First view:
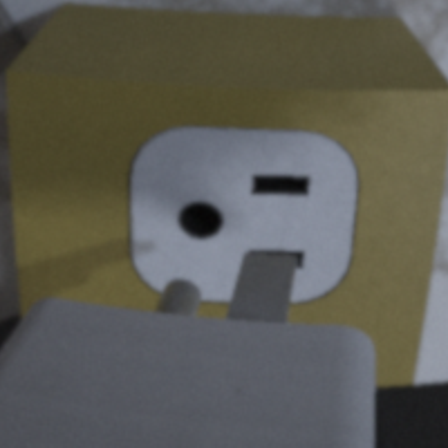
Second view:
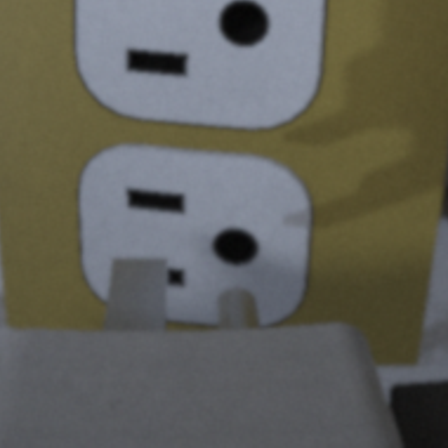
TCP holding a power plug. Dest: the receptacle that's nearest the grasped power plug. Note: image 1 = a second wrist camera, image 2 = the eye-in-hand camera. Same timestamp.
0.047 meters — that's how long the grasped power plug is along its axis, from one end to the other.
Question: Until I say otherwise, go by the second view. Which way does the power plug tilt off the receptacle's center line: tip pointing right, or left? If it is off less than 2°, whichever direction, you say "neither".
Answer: Left
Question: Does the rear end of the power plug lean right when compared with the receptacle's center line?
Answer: Yes
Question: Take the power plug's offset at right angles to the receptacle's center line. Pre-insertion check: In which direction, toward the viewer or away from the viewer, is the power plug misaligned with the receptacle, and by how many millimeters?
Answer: Toward the viewer, 1.9 mm
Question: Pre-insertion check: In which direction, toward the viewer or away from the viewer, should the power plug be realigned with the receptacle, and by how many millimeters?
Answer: Away from the viewer, 1.9 mm
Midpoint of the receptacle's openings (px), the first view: (242, 222)
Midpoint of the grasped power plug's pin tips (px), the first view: (230, 295)
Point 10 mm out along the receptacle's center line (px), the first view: (242, 258)
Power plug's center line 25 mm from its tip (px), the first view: (190, 427)
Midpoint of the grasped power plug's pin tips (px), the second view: (187, 302)
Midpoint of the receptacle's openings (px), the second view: (192, 243)
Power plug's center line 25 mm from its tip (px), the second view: (190, 444)
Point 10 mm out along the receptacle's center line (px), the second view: (182, 282)
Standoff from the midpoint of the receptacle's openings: 16.5 mm
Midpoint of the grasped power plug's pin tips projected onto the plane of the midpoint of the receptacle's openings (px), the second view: (204, 234)
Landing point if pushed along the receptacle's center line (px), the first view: (230, 231)
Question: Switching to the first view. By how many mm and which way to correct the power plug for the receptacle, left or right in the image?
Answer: 1.6 mm right
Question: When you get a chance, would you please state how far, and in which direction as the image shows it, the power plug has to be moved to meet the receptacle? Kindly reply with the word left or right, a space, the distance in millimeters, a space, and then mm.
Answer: right 1.6 mm
